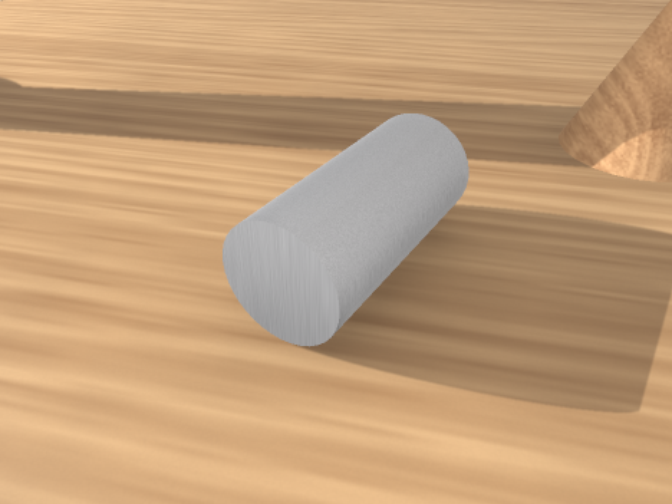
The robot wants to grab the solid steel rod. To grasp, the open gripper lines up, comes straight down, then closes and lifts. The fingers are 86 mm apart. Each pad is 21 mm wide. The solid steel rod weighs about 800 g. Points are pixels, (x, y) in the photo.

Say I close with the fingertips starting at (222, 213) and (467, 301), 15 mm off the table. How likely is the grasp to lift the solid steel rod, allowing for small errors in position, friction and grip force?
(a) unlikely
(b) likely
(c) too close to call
b
